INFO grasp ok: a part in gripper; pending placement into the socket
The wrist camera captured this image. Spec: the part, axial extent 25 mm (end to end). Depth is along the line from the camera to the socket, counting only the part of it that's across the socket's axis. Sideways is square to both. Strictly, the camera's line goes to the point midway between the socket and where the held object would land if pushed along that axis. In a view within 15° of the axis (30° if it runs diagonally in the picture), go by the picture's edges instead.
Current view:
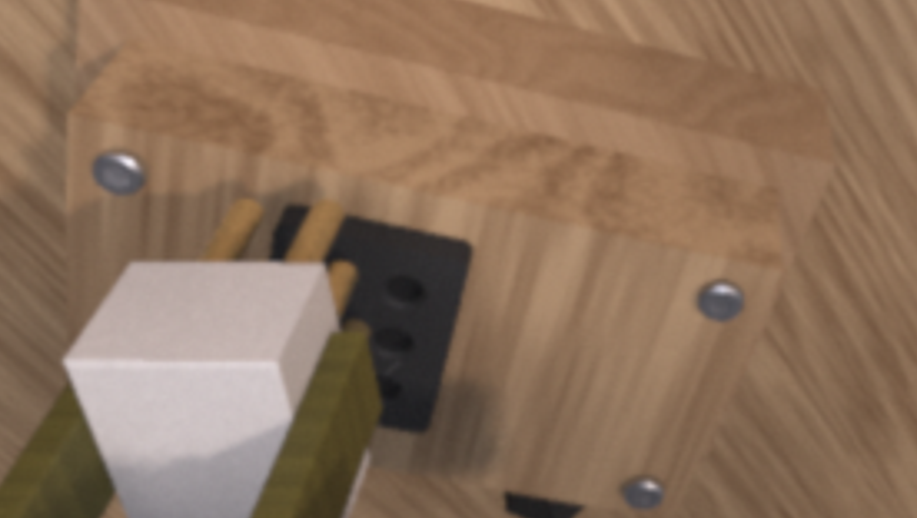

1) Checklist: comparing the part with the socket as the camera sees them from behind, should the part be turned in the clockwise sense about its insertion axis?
Yes

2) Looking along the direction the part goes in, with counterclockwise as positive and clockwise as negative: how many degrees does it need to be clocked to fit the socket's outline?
-17°

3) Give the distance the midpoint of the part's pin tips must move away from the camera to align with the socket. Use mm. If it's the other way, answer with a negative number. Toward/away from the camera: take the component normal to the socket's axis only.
11

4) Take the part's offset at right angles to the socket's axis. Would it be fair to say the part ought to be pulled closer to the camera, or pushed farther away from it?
pushed

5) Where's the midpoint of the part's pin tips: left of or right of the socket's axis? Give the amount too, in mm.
Left, 7 mm

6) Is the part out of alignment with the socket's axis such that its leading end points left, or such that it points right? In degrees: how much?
Right, 2 deg

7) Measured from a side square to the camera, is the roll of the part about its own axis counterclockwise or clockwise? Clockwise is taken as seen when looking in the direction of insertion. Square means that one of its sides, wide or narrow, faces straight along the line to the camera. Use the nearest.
Counterclockwise

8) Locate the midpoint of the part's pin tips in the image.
(303, 272)

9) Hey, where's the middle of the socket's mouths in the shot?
(356, 336)

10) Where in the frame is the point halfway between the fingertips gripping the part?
(245, 370)

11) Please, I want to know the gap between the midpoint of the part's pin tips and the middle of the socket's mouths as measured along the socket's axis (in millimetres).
4 mm

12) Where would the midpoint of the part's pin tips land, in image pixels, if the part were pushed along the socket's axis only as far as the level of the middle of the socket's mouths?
(313, 249)

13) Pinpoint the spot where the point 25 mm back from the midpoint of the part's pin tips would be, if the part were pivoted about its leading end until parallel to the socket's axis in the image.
(214, 475)
